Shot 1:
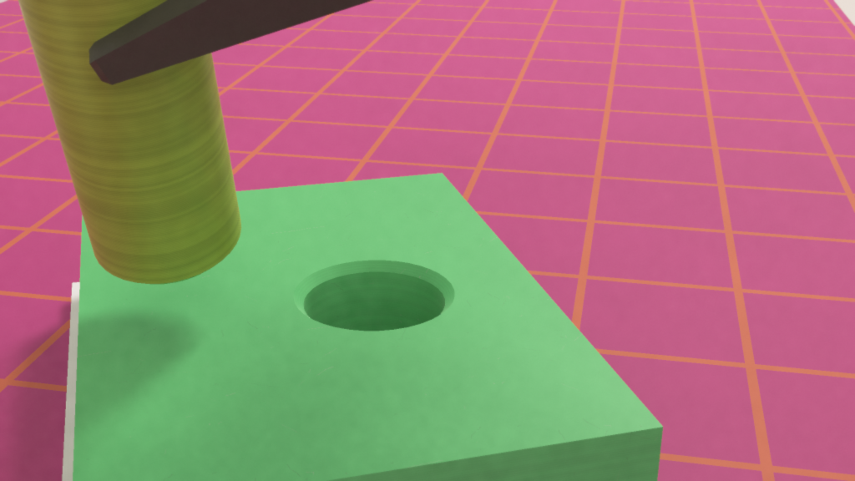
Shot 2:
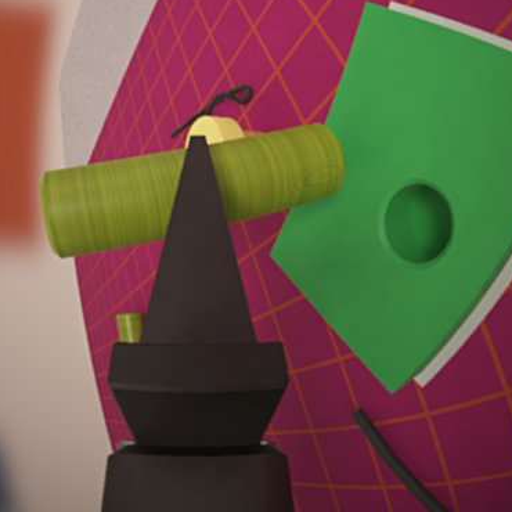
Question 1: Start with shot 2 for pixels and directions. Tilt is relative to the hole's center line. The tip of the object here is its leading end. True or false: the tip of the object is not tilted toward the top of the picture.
False
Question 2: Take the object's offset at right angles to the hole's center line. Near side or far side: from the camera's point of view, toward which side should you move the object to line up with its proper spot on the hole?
Near side
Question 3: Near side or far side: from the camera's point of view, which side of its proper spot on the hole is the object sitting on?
Far side
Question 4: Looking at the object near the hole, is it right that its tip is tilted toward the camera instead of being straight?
Yes
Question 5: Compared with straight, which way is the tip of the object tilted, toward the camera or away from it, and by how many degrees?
Toward the camera, 15°
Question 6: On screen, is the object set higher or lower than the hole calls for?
higher
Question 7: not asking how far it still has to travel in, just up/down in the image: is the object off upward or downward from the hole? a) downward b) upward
b
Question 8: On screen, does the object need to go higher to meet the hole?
No
